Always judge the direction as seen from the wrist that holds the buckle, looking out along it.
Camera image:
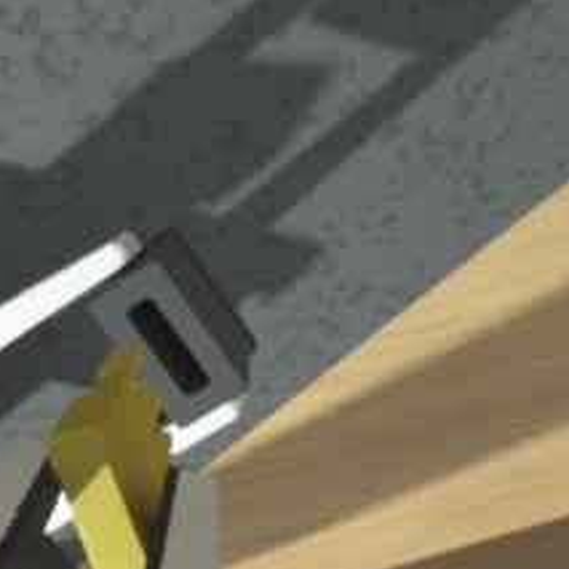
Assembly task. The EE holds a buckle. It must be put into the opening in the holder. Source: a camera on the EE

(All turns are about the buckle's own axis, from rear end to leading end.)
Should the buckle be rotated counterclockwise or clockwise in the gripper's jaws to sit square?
Clockwise
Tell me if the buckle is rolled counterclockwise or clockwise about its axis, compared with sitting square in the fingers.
Counterclockwise
